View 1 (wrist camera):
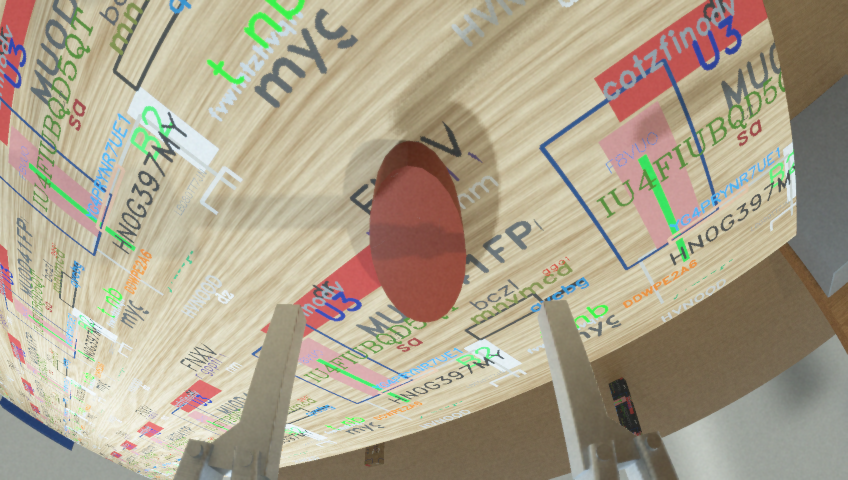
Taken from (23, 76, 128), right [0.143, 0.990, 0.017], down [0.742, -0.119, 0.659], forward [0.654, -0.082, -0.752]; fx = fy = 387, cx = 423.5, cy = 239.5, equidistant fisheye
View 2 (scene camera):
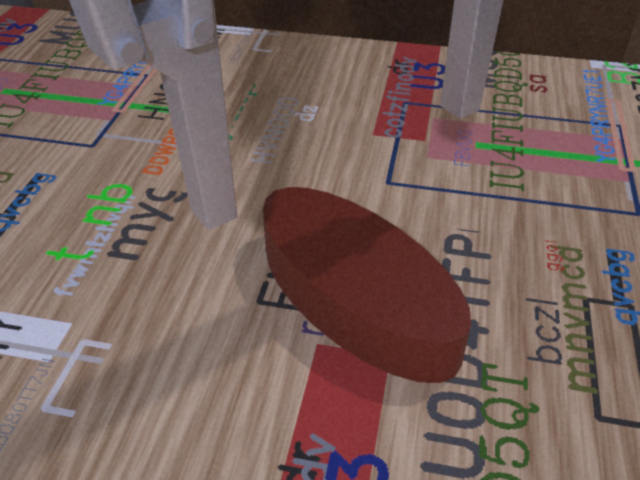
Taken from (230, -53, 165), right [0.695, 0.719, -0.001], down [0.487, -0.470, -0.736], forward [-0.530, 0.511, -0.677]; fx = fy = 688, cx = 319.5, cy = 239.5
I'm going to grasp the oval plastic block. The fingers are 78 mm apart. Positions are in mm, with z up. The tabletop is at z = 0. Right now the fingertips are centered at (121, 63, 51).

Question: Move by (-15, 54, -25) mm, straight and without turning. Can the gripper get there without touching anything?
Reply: Yes

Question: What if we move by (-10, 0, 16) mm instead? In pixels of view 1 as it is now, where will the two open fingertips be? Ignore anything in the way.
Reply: (281, 336) and (554, 332)

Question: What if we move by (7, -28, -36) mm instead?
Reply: (267, 260) and (452, 259)

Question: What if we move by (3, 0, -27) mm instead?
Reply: (320, 261) and (523, 258)
